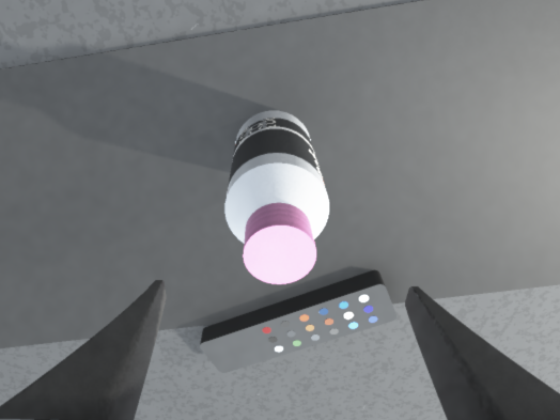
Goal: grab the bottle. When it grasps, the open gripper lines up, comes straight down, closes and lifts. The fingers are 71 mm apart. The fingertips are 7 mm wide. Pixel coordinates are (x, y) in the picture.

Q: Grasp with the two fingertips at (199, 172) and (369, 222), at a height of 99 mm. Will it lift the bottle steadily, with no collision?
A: No.
